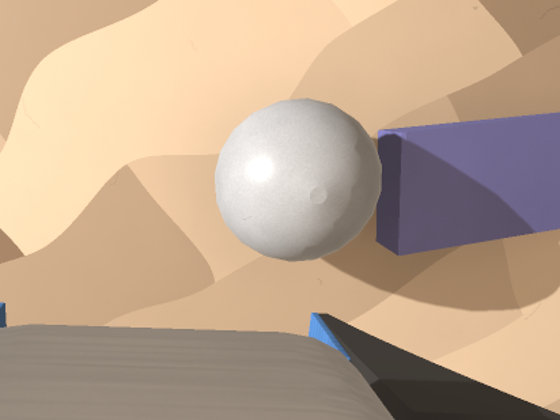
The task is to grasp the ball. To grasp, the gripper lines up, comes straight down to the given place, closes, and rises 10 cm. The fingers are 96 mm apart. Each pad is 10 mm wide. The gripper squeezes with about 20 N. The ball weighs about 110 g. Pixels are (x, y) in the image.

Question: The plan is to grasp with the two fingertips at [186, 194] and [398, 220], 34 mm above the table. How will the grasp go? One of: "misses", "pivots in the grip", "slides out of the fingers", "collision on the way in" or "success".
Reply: success
